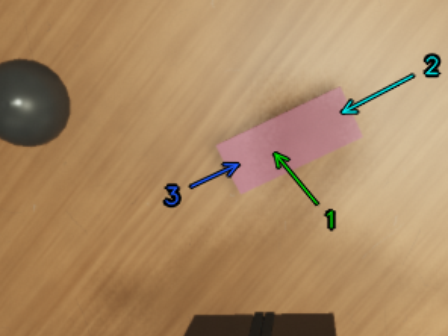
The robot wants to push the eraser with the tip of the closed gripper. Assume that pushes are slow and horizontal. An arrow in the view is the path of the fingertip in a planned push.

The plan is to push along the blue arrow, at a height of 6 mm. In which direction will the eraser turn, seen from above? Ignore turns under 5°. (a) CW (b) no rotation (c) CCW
b
